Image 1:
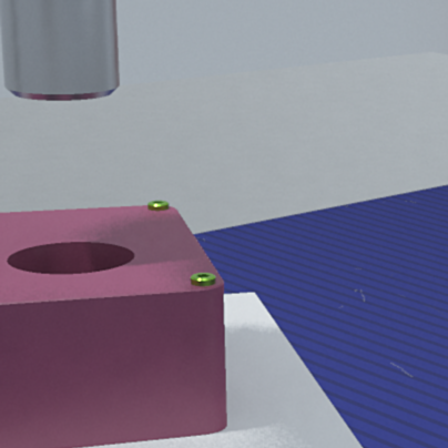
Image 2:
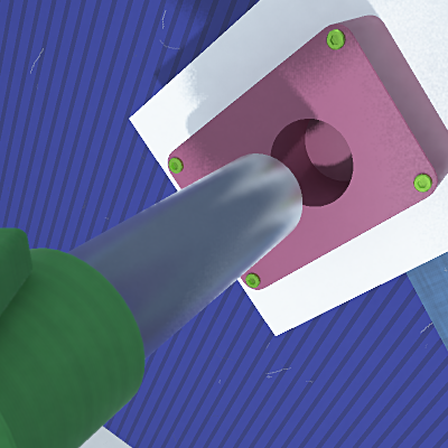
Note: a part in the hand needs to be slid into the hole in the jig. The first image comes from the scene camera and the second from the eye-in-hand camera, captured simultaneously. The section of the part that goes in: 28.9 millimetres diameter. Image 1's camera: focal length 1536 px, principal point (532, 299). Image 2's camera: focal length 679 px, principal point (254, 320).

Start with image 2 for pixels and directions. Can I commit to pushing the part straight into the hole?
Yes. It's lined up and straight, so slide it straight in.
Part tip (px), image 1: (63, 92)
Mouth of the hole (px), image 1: (71, 257)
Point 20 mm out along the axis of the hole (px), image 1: (67, 184)
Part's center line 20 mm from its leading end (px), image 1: (58, 15)
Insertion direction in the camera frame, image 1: [-0.03, 0.96, 0.29]
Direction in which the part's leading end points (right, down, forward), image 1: [-0.03, 0.96, 0.29]
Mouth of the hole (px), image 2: (310, 163)
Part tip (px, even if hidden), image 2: (262, 197)
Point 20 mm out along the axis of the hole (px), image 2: (290, 178)
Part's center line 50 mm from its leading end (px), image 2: (183, 252)
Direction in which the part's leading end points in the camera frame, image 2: [0.42, -0.43, 0.80]
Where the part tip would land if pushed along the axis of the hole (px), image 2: (312, 162)
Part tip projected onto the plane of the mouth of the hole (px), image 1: (72, 258)
